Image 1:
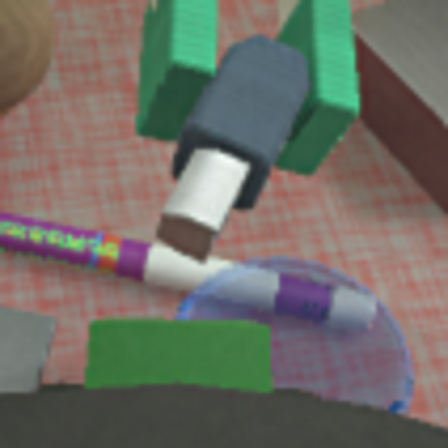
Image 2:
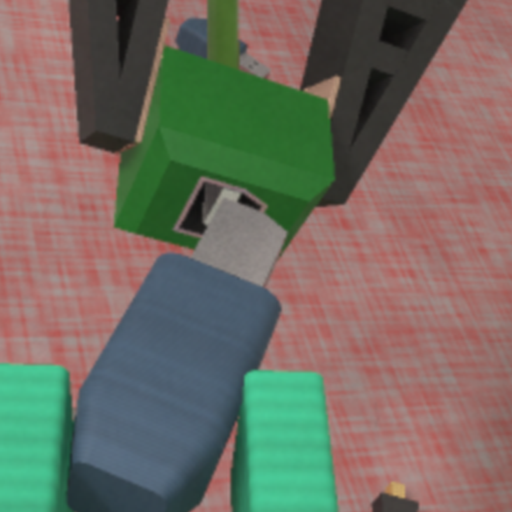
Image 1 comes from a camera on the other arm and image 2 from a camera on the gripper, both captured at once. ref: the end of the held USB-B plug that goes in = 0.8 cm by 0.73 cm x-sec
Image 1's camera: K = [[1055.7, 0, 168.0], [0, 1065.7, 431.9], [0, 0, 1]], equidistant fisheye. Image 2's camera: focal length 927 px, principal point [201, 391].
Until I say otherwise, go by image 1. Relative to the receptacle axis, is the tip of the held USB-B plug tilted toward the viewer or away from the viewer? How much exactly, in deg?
away, 1°

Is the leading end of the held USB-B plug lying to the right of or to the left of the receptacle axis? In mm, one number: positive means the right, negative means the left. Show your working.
Tip at [184, 236], receptacle at [179, 346]
Gap along the axis ≈ 10.8 mm
Pushed straight in, it lands at [183, 306]
Its miss has a component of 2.6 px to the right
Scale that way ≈ 8.1 px/mm
Offset = 2.6 / 8.1 = 0.3 mm
Final answer: 0.3

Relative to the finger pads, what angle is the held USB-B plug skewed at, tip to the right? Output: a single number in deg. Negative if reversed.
-20

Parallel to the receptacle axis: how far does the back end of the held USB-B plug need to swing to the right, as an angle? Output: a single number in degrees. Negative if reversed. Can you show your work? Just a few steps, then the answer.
Tip at [184, 236]
30 mm back along its center line: [261, 86]
If it were straight, that would be at [187, 77]
The difference has a component of 73.4 px to the right
At about 6.98 px/mm, that's 73.4 / 6.98 = 10.5 mm
Its back end leans asin(10.5 / 30) = 20° that way, so its tip points to the left
Final answer: -20

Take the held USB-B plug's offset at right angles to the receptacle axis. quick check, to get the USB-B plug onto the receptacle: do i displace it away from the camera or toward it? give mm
away from the camera, 8.5 mm

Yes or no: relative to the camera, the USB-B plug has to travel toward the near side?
No

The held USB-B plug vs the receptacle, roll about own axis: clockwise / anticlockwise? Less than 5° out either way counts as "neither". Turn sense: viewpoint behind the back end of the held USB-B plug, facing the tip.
anticlockwise

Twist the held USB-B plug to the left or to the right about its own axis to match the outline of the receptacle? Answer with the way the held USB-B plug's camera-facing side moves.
left
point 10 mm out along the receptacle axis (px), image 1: [181, 282]
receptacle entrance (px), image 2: [221, 214]
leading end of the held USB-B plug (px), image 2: [248, 237]
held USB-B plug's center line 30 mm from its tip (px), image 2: [140, 451]
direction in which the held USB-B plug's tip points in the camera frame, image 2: [0.34, -0.71, 0.62]
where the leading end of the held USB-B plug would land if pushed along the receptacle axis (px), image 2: [248, 164]
